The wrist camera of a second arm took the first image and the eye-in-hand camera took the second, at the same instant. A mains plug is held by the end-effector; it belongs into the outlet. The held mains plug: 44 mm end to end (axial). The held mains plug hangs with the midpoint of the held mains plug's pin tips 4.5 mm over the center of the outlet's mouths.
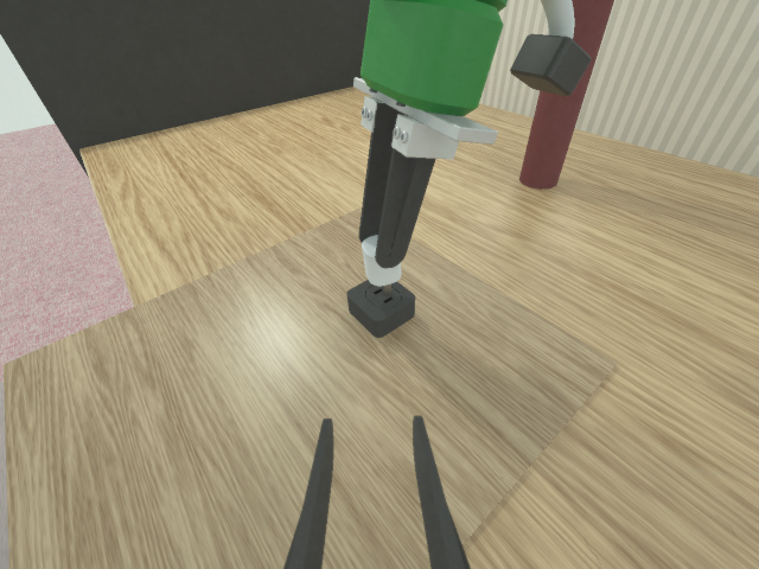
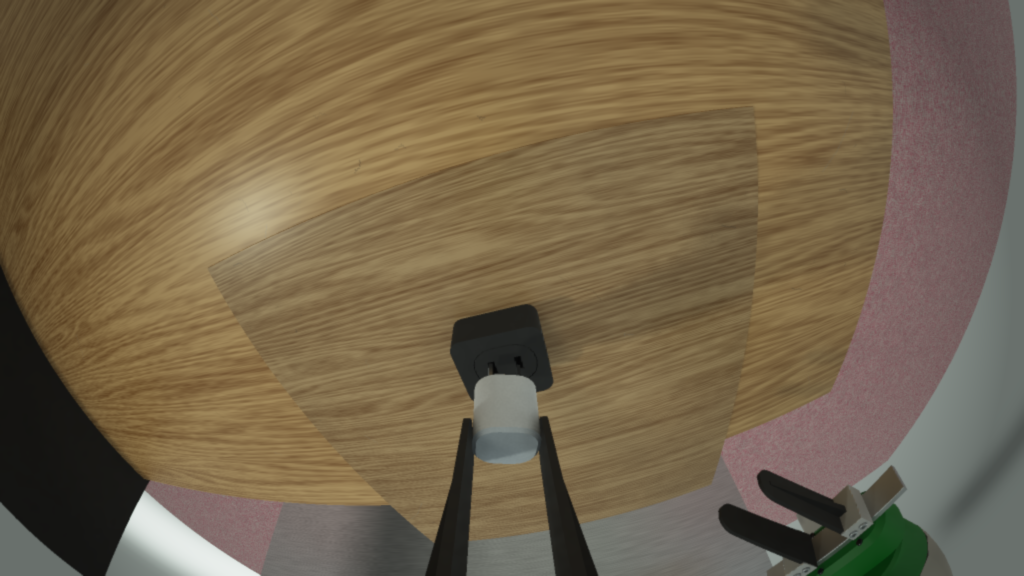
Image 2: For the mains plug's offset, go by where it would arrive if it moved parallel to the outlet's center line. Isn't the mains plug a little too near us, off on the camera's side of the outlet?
Yes
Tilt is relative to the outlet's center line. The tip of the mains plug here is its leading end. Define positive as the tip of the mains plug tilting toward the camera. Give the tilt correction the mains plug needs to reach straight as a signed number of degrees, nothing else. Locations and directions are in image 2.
-3
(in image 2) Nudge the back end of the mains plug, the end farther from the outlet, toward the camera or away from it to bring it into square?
Toward the camera
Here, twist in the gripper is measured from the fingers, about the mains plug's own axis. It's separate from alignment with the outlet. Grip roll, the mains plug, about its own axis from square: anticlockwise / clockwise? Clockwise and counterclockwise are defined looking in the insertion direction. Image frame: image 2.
Clockwise
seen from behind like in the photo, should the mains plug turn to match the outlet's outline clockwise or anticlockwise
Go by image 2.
anticlockwise
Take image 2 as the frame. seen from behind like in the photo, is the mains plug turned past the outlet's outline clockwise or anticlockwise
clockwise
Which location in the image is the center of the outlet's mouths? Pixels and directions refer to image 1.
(383, 295)
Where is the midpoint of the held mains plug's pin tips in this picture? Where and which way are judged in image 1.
(385, 289)
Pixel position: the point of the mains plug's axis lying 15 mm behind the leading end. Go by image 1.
(383, 275)
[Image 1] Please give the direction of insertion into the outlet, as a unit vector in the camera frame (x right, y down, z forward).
[0.04, 0.74, 0.67]
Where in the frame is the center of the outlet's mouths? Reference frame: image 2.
(505, 365)
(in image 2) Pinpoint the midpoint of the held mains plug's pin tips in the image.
(504, 368)
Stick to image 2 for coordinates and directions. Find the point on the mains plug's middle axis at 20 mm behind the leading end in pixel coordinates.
(504, 401)
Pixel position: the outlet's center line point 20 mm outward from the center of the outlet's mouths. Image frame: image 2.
(507, 395)
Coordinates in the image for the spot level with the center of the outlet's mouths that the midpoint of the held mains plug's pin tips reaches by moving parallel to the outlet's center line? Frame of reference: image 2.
(503, 362)
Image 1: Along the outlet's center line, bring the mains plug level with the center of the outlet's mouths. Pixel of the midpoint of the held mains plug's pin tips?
(385, 293)
